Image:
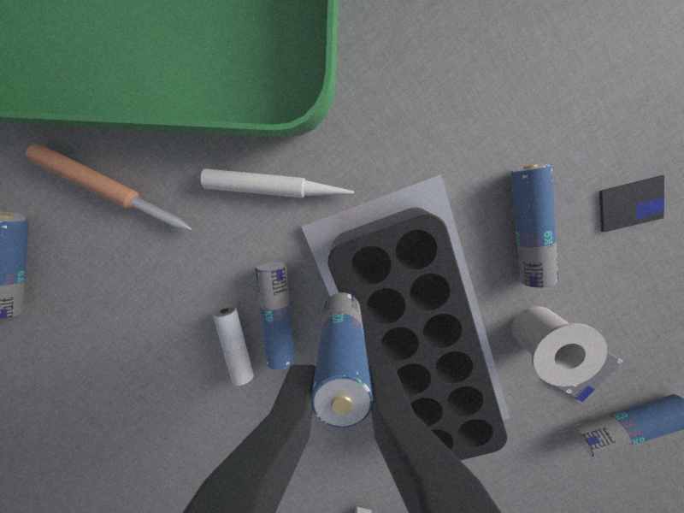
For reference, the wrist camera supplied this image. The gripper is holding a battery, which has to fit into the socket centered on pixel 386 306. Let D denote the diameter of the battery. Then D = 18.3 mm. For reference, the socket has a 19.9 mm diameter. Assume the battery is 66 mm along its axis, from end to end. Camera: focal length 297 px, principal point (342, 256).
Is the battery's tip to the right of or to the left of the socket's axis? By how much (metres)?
Left, 0.0224 m

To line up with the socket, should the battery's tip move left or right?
Right

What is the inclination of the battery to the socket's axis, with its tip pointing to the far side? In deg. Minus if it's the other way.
1

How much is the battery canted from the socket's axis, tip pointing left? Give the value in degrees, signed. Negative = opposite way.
2

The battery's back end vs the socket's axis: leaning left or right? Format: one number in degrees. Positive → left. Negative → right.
-2
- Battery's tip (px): (342, 309)
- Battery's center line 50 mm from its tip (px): (342, 371)
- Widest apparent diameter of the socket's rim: 39 px
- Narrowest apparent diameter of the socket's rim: 35 px
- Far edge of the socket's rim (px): (386, 323)
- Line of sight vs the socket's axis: 26°
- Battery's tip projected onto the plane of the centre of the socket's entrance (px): (342, 306)
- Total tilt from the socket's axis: 3°
